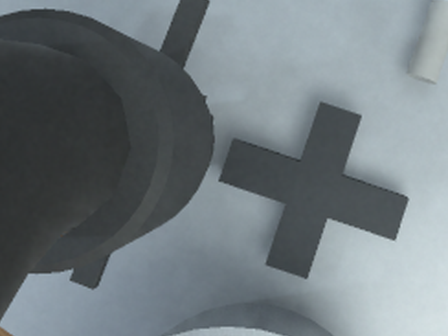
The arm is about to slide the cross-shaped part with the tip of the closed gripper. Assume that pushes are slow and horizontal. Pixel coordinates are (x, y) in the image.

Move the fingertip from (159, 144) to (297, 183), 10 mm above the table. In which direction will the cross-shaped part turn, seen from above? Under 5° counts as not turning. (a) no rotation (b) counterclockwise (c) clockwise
a

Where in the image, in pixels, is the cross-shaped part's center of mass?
(314, 188)

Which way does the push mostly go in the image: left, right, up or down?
right
